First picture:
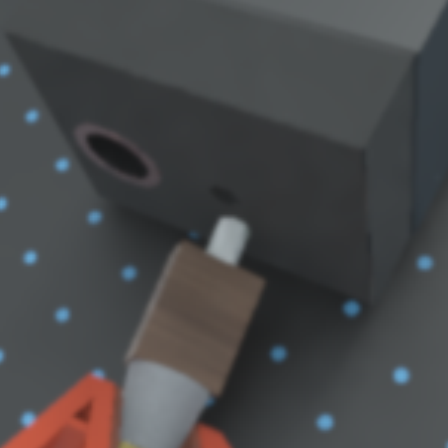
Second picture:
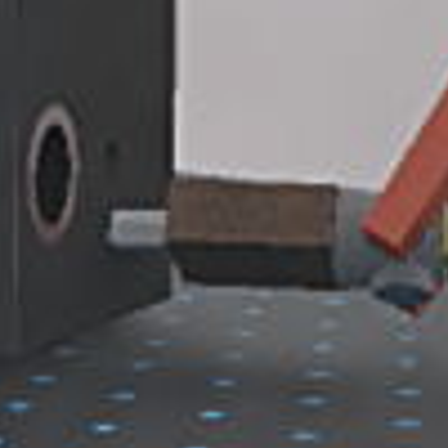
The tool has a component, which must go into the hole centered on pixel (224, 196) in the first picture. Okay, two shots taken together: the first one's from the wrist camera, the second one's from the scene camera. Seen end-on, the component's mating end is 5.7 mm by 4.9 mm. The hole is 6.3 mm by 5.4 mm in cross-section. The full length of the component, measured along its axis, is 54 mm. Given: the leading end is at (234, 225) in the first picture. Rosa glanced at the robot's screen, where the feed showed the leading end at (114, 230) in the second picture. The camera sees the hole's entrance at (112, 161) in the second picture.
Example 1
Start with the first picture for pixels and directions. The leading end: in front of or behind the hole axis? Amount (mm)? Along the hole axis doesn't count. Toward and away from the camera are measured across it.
Behind, 8 mm
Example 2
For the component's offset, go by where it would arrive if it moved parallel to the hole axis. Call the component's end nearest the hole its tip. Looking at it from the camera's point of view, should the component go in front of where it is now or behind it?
front
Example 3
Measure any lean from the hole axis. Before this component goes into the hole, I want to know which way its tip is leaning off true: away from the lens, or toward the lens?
Away from the lens
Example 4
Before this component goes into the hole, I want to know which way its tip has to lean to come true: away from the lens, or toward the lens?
Toward the lens
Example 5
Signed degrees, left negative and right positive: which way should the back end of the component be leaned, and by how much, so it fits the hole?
-6°
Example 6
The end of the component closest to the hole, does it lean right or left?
It leans left.
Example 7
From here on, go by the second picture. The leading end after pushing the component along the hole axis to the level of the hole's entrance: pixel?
(112, 230)
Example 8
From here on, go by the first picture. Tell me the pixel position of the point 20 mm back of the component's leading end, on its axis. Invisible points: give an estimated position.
(193, 323)
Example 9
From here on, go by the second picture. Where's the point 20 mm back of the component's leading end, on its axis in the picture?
(261, 235)
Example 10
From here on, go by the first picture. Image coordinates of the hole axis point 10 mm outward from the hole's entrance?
(196, 245)
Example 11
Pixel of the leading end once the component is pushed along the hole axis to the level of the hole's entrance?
(235, 223)
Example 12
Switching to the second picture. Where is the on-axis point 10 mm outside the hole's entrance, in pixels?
(182, 164)
